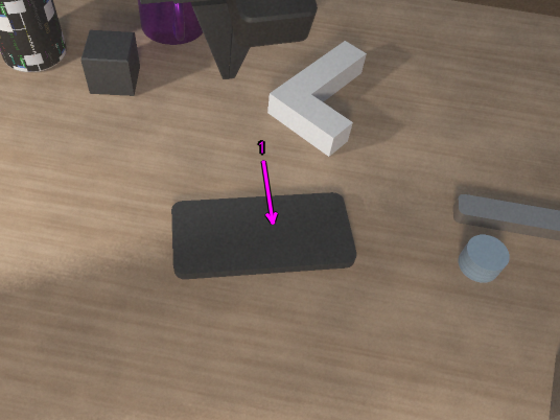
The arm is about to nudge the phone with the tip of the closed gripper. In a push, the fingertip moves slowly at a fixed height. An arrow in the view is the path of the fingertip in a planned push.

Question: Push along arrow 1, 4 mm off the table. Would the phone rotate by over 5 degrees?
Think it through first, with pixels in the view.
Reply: The push goes from [263, 161] to [272, 222].
In the view, it goes mostly down.
The center of mass is at [262, 233].
The push's line passes right of the center of mass.
Pushing down, right of the center of mass, turns it clockwise.
Answer: Yes.
